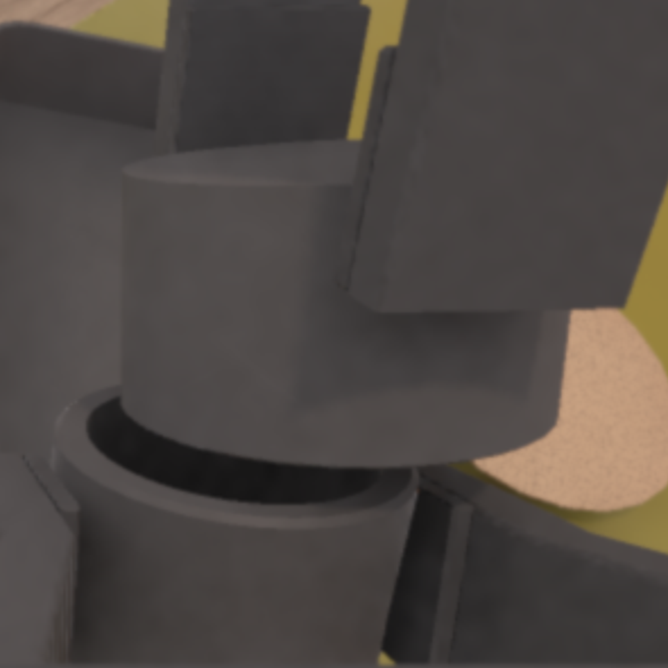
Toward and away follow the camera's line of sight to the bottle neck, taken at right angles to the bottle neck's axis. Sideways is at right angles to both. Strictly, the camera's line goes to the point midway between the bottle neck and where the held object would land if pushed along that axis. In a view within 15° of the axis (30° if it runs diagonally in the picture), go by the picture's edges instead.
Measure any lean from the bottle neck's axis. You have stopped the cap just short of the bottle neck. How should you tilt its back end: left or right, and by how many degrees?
Right, 6.8°

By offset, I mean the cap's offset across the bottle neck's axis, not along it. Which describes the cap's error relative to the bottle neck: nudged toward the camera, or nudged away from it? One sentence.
It's nudged away from the camera.

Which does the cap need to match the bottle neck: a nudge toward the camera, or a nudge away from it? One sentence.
It needs a nudge toward the camera.

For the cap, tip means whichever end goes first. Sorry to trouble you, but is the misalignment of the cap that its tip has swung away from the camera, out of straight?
No

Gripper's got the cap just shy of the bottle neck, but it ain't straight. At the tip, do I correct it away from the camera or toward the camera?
Away

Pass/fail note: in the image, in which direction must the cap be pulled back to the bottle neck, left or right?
Left
